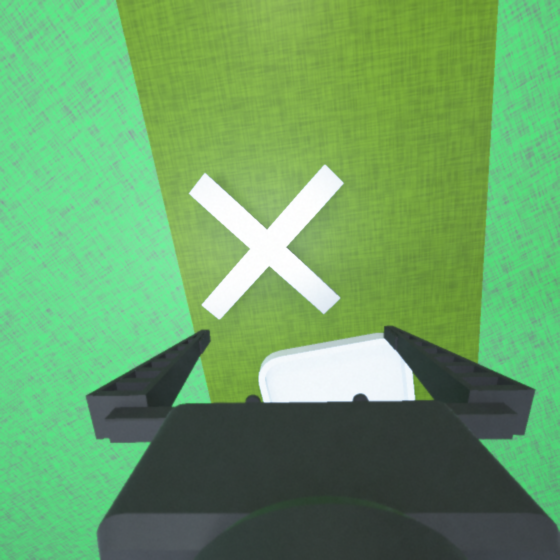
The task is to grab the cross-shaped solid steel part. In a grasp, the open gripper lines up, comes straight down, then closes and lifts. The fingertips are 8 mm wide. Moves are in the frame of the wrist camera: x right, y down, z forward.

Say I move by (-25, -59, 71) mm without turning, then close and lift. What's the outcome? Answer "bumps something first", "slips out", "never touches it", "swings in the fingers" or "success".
success

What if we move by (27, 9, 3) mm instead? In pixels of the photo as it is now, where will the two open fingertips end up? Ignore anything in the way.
(254, 348) and (424, 345)
